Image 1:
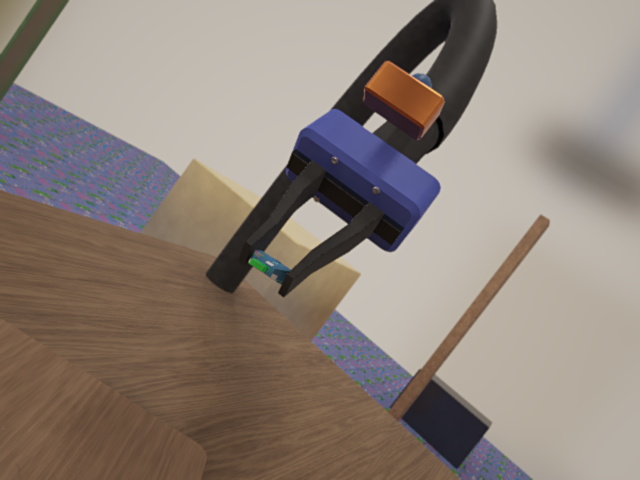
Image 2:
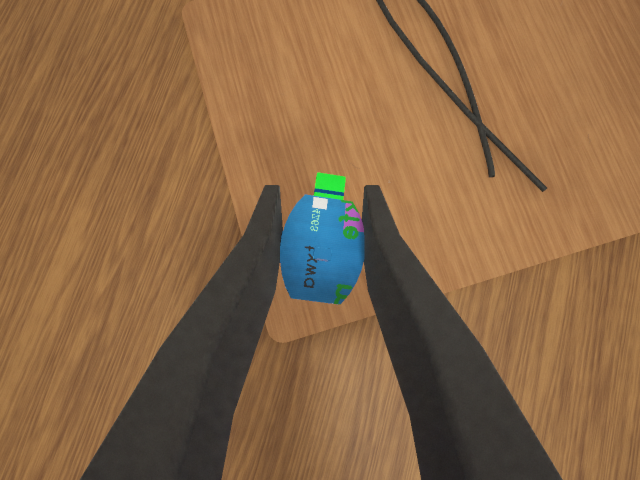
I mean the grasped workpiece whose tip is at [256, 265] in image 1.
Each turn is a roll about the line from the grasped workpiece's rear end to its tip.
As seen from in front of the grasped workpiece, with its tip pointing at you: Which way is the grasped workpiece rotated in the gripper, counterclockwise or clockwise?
counterclockwise
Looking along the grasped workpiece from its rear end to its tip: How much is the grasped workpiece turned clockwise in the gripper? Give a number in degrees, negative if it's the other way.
5.7
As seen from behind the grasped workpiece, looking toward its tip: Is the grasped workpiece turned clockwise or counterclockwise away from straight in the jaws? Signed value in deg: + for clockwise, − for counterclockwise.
5.7
